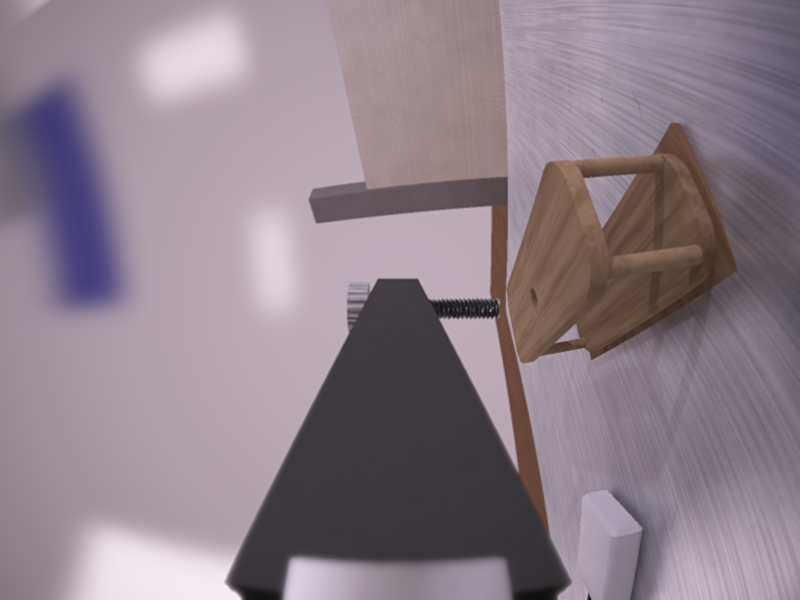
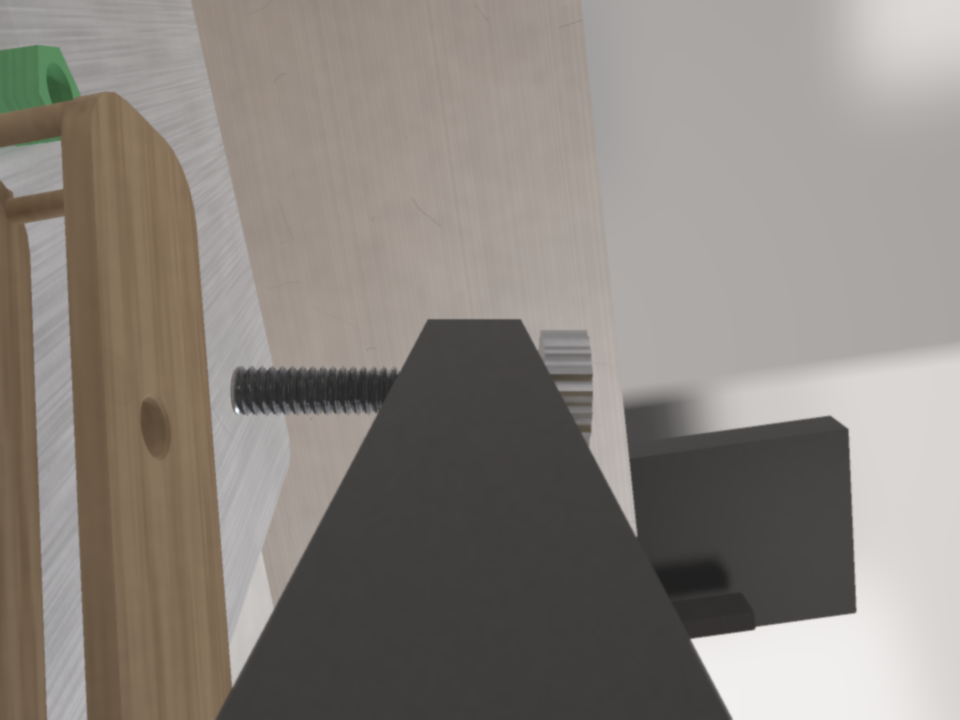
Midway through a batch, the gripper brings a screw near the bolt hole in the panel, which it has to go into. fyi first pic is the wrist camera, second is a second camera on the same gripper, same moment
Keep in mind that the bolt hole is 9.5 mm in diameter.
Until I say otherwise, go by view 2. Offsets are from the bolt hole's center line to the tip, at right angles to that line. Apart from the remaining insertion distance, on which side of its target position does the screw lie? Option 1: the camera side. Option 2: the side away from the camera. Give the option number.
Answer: 2
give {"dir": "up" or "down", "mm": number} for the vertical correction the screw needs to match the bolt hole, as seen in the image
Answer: {"dir": "down", "mm": 4}
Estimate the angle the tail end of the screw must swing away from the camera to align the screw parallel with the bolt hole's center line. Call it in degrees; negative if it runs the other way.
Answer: -5
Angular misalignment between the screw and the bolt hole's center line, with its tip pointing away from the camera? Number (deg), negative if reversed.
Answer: -5
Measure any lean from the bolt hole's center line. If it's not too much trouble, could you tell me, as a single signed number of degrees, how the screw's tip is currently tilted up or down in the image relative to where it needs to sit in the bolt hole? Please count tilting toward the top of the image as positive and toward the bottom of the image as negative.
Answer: +9°
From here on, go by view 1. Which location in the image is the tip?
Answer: (498, 308)
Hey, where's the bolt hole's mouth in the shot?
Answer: (534, 302)
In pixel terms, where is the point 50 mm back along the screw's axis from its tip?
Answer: (362, 309)
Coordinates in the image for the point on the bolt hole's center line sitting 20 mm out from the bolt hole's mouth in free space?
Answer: (481, 310)
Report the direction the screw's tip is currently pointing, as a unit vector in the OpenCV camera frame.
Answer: [1.00, 0.00, 0.00]
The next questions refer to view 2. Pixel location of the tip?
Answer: (236, 390)
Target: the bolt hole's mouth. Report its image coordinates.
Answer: (156, 426)
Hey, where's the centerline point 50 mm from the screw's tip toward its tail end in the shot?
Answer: (555, 390)
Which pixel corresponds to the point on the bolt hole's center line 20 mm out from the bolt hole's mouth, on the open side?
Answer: (280, 407)
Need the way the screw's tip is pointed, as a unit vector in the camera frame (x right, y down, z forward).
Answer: [-1.00, 0.00, 0.00]
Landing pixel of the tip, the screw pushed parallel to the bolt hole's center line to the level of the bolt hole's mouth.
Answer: (156, 403)
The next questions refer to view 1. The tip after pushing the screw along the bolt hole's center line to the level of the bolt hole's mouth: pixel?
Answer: (531, 303)
